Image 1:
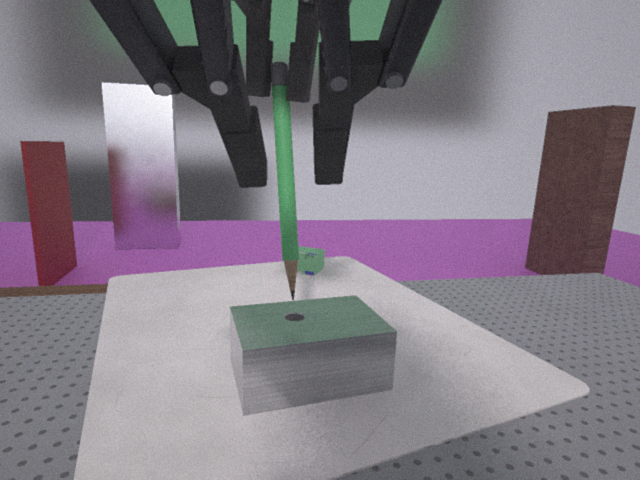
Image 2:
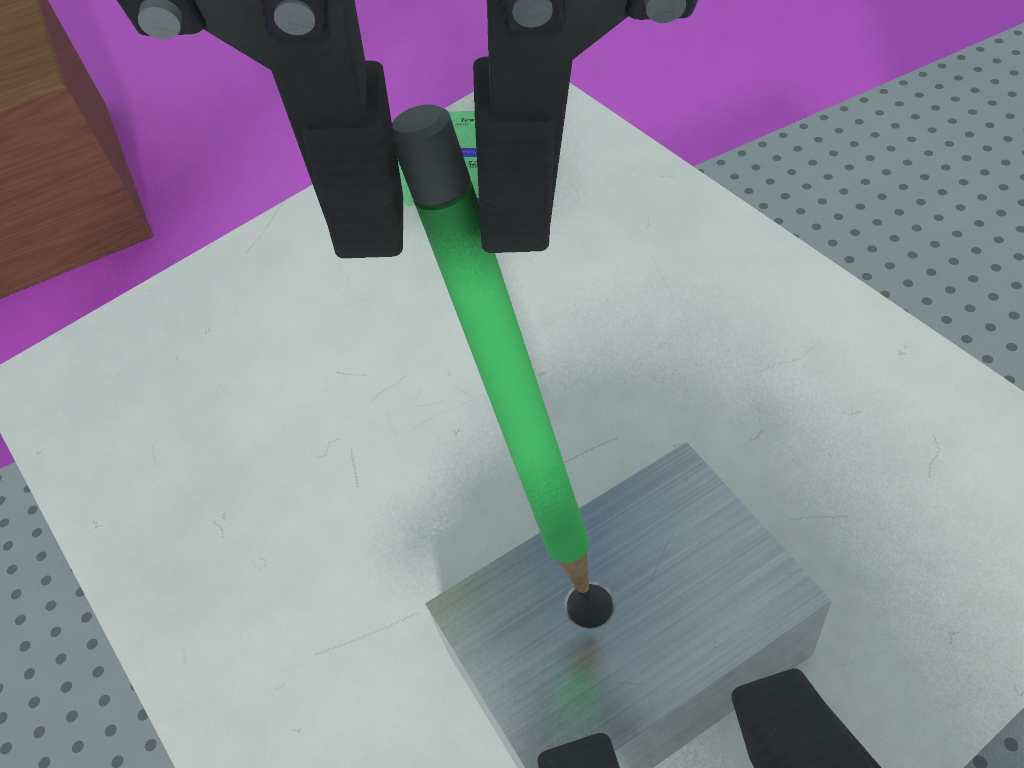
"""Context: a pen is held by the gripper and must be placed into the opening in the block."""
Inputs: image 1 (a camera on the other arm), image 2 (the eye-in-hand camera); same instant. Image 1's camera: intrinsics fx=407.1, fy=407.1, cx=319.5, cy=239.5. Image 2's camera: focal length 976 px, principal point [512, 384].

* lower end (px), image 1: [293, 300]
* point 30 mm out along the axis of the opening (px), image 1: [295, 266]
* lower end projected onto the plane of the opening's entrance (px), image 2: [590, 620]
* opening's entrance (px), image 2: [589, 604]
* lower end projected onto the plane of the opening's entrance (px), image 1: [292, 319]
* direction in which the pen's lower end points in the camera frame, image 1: [0.06, 1.00, 0.04]
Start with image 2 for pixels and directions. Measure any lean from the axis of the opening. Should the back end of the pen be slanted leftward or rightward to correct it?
It should be slanted rightward.
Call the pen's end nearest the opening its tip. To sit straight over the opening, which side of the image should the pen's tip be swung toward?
Left
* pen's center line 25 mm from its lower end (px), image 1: [290, 255]
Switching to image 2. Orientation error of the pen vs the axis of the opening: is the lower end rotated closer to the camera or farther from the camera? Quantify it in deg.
10 deg closer
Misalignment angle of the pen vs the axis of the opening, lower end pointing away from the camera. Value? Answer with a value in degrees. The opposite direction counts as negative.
-10
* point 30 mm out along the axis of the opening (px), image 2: [582, 550]
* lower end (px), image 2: [587, 600]
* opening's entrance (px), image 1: [294, 316]
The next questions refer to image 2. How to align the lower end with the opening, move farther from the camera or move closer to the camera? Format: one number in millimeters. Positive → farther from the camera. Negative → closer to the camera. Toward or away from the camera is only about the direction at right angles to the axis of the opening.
4.0
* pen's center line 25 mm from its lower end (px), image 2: [566, 539]
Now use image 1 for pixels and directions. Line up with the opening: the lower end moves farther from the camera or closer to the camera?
farther
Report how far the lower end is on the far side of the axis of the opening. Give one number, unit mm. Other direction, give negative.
-3.9
